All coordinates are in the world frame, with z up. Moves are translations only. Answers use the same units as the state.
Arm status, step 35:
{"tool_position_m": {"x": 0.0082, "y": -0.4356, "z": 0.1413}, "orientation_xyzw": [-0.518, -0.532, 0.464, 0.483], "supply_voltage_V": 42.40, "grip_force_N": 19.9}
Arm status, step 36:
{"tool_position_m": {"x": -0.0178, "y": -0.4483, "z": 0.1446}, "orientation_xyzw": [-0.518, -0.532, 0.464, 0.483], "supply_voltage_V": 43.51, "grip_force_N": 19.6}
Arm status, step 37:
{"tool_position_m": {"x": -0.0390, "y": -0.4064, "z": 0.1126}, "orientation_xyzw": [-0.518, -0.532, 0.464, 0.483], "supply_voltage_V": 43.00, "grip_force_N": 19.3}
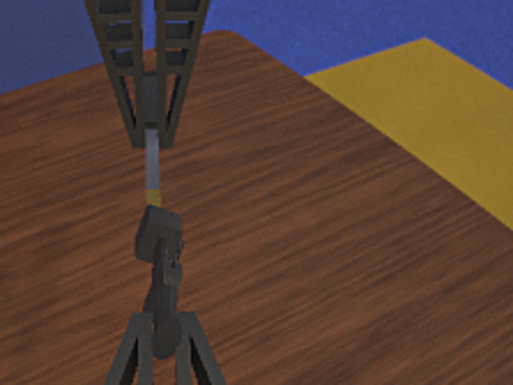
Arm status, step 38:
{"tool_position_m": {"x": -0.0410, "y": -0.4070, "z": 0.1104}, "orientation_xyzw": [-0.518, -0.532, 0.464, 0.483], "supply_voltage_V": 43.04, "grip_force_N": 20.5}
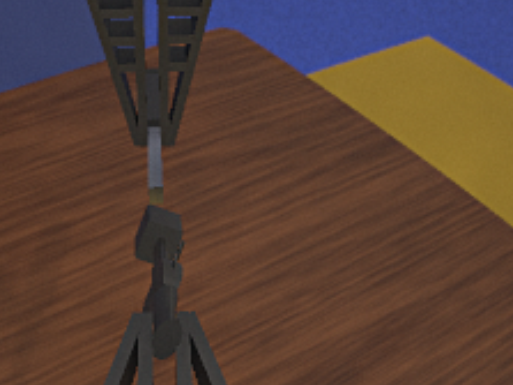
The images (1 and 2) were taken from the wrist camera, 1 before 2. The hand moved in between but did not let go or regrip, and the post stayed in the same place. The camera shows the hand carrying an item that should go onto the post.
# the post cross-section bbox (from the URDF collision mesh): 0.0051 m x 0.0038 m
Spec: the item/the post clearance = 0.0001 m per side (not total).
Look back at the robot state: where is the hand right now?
{"x": -0.0410, "y": -0.4070, "z": 0.1104}
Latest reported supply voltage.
43.04 V
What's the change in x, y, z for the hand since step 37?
{"x": -0.0020, "y": -0.0006, "z": -0.0022}
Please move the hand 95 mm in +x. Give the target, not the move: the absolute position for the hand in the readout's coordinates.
{"x": 0.0540, "y": -0.4070, "z": 0.1104}
